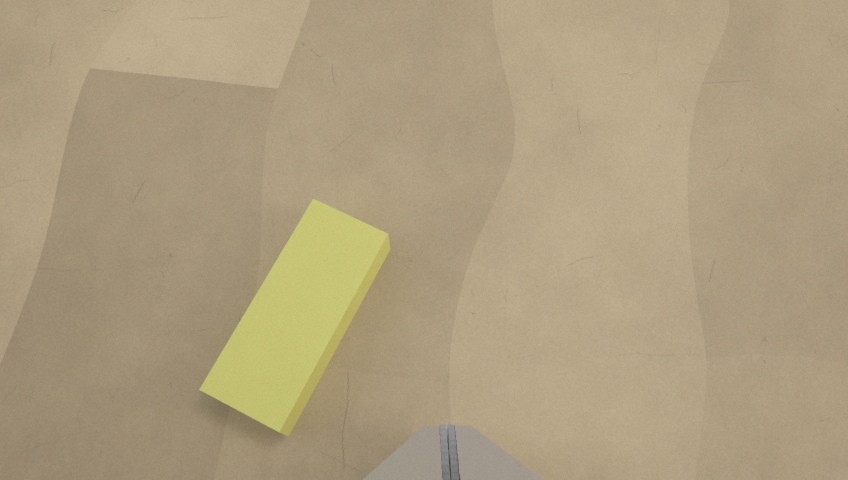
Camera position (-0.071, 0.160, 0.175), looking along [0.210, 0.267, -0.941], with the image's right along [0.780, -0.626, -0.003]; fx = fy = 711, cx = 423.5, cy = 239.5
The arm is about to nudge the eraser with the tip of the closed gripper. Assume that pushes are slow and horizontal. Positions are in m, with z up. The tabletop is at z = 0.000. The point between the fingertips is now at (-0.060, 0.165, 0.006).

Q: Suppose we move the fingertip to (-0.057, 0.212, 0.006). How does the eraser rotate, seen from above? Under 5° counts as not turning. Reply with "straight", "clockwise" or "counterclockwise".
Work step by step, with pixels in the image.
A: The push goes from (446, 445) to (336, 284).
In the image, it goes mostly up.
The center of mass is at (301, 314).
The push's line passes right of the center of mass.
Pushing up, right of the center of mass, turns it counterclockwise.
Answer: counterclockwise

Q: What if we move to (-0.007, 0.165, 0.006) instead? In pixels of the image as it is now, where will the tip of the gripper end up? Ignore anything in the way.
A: (616, 307)

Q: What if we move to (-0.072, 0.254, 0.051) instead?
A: (127, 111)
